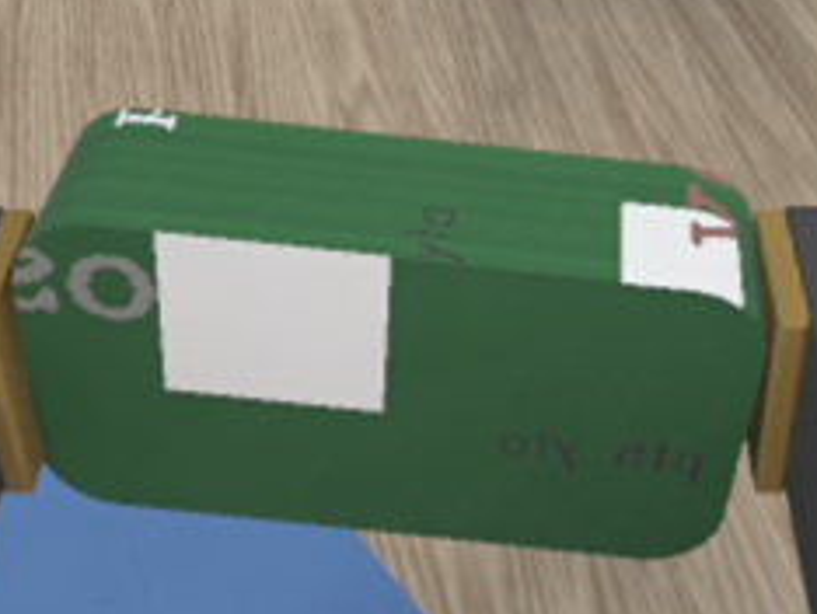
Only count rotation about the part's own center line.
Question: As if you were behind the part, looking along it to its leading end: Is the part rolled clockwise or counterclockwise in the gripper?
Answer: Clockwise
